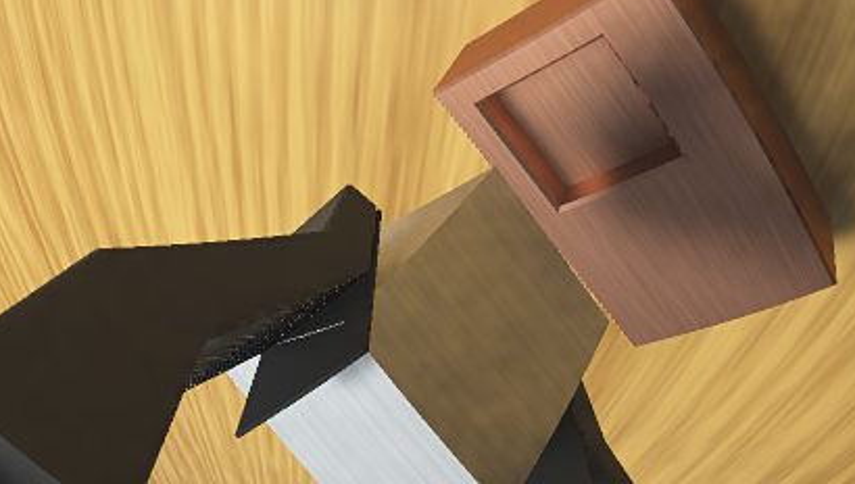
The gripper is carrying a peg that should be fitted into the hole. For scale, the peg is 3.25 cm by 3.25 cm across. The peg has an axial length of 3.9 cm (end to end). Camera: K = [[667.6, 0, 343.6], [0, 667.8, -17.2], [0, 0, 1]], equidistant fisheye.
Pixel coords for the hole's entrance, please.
[580, 132]

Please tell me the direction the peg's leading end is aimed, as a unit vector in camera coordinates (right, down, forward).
[0.58, -0.24, 0.78]

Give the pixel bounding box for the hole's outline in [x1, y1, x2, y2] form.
[478, 39, 682, 209]

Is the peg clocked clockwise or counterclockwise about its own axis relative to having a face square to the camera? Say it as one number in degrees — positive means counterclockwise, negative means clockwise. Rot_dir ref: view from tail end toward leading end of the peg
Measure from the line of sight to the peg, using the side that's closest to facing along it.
-23

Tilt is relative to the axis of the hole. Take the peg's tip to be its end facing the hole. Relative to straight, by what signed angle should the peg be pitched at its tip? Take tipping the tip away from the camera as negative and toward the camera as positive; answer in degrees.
+7°

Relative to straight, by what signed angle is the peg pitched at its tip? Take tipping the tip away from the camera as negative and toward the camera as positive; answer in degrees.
-7°

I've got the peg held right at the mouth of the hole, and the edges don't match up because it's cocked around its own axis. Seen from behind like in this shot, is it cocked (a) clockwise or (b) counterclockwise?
b

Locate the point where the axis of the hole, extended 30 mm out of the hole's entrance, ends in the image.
[546, 227]

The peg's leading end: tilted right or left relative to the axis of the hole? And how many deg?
Right, 9°

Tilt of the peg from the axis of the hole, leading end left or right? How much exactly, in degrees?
Right, 9°

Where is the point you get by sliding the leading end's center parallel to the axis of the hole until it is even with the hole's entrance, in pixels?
[546, 131]

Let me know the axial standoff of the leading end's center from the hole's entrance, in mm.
44.4 mm

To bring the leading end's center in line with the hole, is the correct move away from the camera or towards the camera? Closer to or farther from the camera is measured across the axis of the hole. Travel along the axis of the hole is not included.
Towards

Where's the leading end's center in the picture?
[481, 278]
